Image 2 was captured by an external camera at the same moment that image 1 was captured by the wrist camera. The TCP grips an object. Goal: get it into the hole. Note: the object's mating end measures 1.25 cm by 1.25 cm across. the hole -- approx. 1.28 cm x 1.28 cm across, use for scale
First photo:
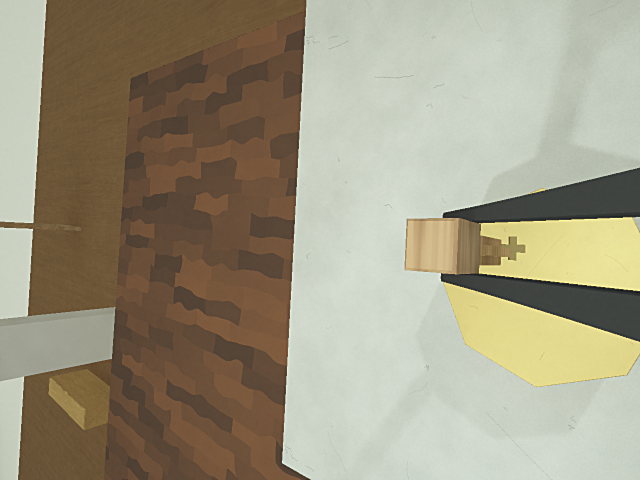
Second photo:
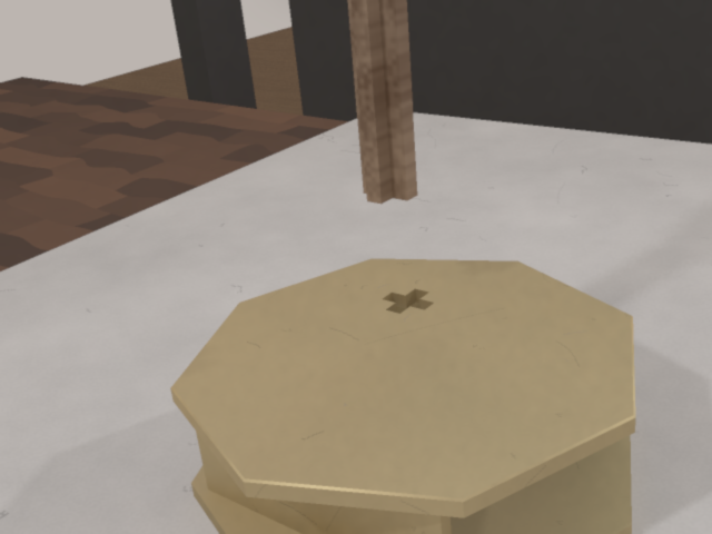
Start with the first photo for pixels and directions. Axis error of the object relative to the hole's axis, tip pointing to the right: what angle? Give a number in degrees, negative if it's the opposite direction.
0
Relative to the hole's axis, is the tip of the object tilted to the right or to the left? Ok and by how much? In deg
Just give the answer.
0°
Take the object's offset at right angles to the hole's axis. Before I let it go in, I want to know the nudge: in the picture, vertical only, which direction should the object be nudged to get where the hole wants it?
Up
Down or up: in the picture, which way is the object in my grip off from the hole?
down
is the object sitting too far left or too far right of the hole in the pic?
too far left
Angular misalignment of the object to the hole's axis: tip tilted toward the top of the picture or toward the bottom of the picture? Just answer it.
down
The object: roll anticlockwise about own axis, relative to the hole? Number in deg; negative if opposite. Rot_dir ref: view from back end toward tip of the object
0
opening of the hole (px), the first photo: (512, 248)
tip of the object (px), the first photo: (496, 252)
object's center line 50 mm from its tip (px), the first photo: (462, 248)
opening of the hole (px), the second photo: (407, 300)
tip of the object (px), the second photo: (390, 194)
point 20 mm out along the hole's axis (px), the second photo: (401, 225)
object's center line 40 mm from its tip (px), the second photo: (378, 17)
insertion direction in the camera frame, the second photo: [0.10, 0.90, 0.41]
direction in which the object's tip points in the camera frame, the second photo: [0.08, 0.91, 0.40]
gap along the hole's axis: 28.6 mm
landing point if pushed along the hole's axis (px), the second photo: (400, 304)
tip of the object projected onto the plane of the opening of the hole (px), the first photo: (510, 252)
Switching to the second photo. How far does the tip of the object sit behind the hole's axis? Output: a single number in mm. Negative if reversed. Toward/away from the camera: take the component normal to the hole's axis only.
-1.4
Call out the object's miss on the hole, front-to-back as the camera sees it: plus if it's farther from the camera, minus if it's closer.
-1.4 mm
